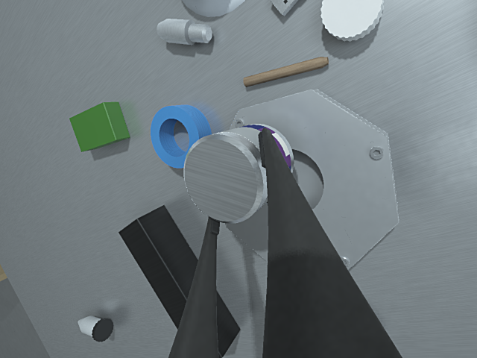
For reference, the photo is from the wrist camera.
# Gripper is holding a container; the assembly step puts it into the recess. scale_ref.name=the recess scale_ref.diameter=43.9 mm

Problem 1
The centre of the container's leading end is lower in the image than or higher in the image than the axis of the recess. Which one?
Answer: Higher

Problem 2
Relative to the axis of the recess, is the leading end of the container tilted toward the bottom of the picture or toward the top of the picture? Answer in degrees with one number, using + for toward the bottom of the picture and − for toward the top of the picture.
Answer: 0

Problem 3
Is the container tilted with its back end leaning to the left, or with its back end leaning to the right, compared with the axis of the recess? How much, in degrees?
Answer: 0°

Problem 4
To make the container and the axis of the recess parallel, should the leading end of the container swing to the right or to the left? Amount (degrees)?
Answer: 0°

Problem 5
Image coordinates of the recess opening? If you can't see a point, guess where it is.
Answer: (288, 183)

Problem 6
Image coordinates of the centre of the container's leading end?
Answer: (260, 159)

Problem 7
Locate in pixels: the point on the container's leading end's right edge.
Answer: (291, 163)

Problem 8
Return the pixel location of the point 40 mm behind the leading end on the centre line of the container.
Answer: (226, 177)

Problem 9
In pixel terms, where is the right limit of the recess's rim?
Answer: (323, 188)

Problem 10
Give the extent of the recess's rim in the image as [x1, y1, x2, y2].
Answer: [256, 148, 323, 215]

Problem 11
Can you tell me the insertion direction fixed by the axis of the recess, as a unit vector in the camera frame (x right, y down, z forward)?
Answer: [0.47, -0.27, 0.84]

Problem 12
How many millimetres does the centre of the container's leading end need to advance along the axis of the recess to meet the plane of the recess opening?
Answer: 11 mm

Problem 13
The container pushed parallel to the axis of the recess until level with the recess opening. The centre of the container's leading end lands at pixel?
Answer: (267, 155)

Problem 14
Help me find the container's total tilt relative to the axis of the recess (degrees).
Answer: 0°
